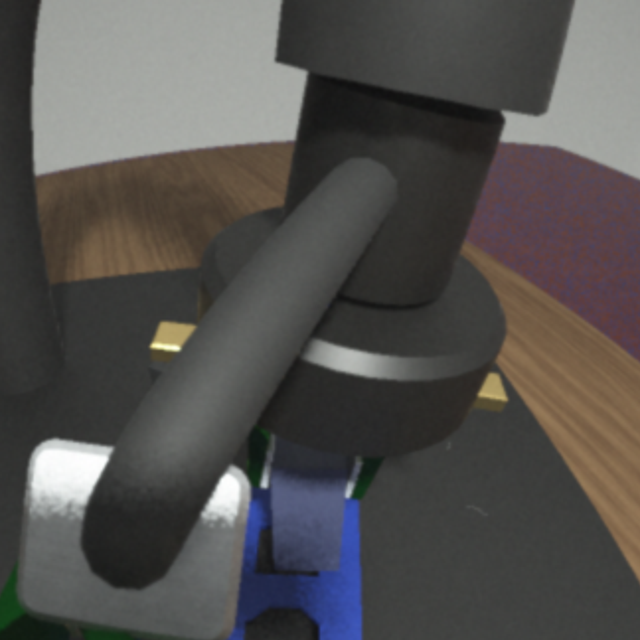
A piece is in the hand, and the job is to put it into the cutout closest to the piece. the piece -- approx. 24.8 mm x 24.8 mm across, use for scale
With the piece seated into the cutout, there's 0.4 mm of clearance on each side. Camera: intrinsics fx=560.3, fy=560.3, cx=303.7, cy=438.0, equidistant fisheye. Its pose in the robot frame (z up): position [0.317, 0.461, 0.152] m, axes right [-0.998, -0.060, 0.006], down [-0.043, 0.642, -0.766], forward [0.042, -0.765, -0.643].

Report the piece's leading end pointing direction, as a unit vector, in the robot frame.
[0.00, 0.05, -1.00]

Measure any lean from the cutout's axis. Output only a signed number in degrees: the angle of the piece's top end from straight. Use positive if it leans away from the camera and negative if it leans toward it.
3

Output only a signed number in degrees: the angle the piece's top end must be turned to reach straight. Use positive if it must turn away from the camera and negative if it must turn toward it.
-3

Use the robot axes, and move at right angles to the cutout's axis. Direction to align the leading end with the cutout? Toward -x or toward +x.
+x

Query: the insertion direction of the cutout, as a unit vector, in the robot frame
[0.00, 0.00, -1.00]

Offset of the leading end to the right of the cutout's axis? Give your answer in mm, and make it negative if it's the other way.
7.5

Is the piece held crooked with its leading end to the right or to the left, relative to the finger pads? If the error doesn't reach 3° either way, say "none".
right

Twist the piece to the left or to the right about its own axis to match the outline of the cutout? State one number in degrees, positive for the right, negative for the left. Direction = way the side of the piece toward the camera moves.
-2

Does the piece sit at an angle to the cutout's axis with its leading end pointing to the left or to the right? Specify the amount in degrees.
0°
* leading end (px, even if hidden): (307, 547)
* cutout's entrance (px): (288, 550)
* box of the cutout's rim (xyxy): [253, 525, 320, 576]
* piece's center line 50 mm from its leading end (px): (309, 449)
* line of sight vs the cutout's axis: 39°
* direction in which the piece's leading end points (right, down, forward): [-0.01, 0.80, 0.60]
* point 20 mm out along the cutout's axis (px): (287, 517)
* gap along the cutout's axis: 2.4 mm
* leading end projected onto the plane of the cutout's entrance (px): (307, 551)
